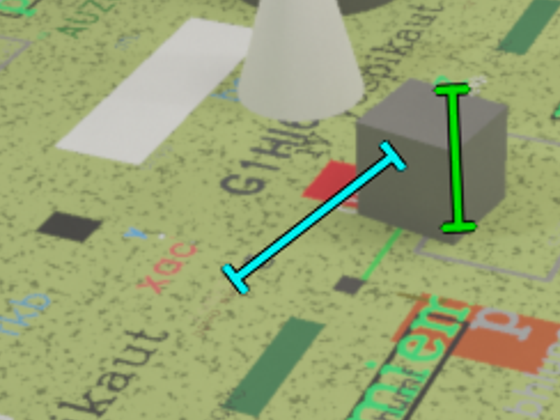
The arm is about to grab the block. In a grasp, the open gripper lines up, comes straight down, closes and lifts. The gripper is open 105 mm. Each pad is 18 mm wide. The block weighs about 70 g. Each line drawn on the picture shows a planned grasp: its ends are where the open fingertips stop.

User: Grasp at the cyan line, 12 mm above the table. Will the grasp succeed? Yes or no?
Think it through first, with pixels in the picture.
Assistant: Open fingertips: (235, 278) and (392, 156)
Way in: a finger hits the block at (410, 95).
Answer: No
